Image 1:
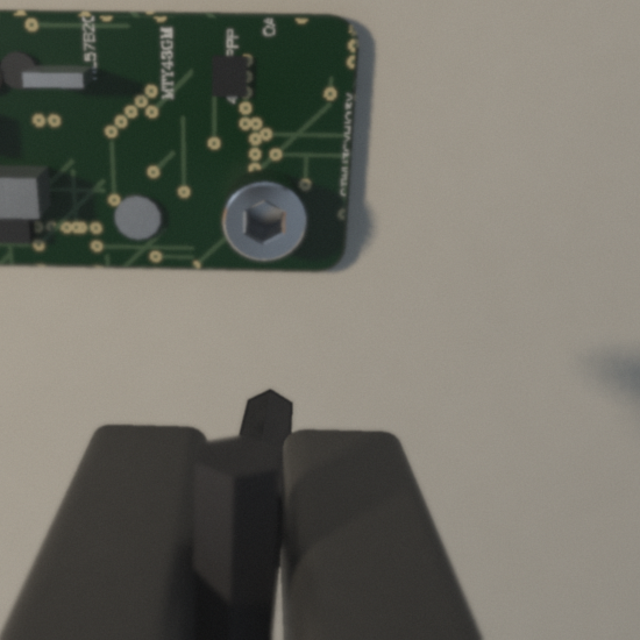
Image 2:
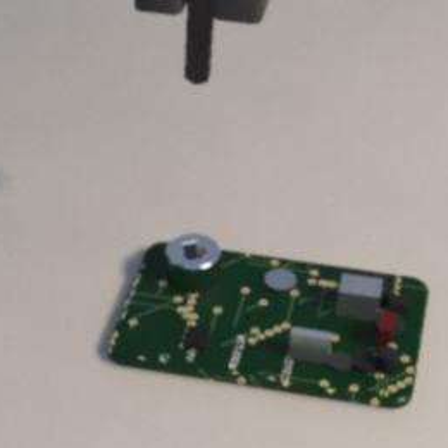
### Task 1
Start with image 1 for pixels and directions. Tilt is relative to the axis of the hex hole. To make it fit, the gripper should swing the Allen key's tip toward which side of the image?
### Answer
Left
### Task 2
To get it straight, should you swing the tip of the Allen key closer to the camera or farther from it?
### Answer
closer
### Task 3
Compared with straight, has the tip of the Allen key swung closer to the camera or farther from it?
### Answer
farther
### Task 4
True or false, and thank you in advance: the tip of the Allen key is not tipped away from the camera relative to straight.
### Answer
False
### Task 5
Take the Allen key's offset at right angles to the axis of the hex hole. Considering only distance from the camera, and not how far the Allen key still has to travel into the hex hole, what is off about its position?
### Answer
It is too far from the camera
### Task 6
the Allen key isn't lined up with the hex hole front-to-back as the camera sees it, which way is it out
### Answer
back, away from the camera
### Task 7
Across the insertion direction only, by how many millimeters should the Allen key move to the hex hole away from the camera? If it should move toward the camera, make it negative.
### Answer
-7.6 mm
